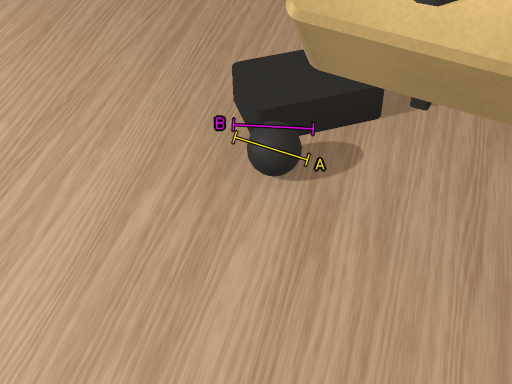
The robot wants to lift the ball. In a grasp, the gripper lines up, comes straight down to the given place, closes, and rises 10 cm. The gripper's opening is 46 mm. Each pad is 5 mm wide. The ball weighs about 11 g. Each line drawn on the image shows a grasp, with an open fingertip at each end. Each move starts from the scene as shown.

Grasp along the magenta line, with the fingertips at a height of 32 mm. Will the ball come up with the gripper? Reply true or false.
false

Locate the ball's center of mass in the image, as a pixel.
[274, 148]

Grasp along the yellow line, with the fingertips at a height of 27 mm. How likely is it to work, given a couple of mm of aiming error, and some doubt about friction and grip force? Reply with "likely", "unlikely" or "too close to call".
unlikely
